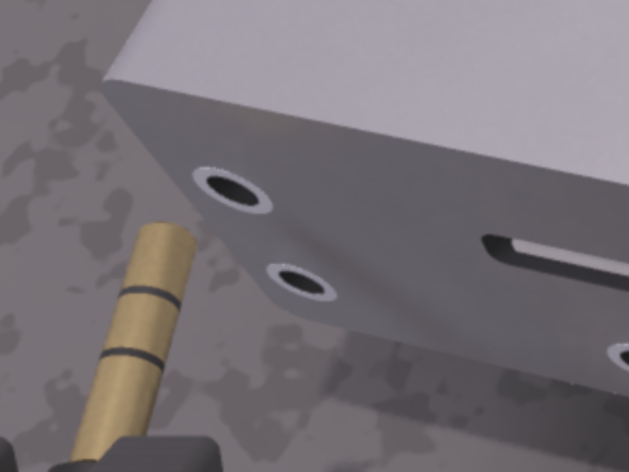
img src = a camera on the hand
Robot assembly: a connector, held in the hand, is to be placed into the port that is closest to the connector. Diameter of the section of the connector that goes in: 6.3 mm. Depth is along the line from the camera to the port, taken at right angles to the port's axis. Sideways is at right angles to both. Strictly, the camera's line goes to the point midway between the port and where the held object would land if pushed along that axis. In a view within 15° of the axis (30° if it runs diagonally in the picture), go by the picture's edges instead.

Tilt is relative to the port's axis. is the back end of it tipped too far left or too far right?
right

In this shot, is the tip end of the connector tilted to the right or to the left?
It's tilted to the left.

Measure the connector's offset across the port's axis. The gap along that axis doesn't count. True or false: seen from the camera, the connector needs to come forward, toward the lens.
False

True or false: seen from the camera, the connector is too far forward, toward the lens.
True

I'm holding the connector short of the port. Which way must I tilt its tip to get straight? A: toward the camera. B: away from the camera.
A

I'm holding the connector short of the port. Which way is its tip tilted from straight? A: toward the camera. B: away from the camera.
B

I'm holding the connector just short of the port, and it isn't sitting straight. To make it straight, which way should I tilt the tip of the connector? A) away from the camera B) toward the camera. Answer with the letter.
B

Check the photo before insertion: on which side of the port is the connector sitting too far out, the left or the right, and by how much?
The left, 3.9 mm
